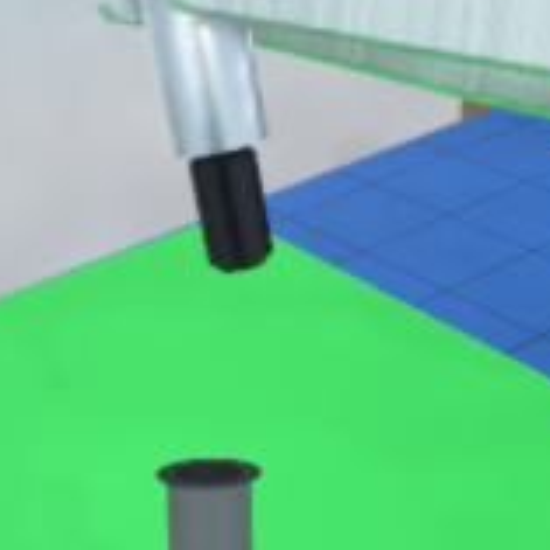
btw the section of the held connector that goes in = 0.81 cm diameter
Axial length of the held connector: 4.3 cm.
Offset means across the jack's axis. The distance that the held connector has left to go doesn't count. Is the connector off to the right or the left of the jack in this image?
The right
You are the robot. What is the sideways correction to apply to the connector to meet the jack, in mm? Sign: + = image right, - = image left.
-5 mm
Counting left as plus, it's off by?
-5 mm
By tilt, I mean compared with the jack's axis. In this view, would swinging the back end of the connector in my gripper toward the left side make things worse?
Yes
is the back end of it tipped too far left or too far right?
left
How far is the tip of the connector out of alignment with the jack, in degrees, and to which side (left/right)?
10 degrees, right
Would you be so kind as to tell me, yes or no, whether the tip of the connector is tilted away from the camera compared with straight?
Yes
